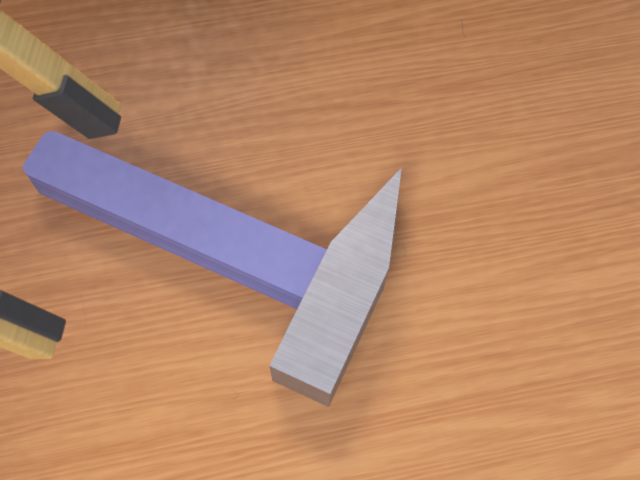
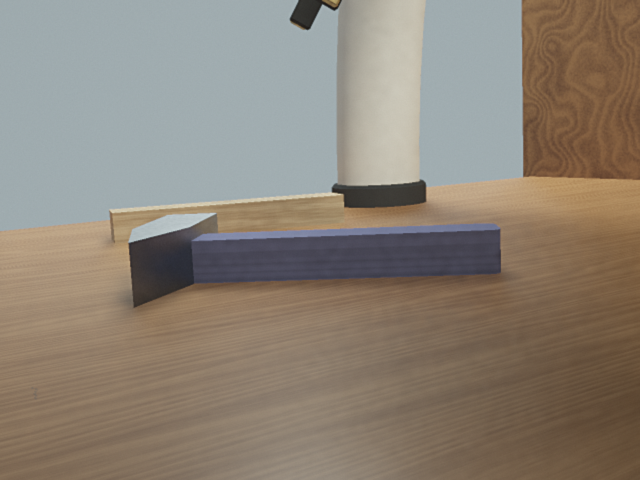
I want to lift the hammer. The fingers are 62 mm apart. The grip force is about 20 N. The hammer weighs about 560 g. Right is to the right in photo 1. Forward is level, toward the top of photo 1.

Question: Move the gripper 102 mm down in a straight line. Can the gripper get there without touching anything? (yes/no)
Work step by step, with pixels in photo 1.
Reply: Path of the gripper's tip: (78, 224) to (139, 321)
Height above the table: 132 mm to 30 mm
Nothing is in the way.
Answer: yes
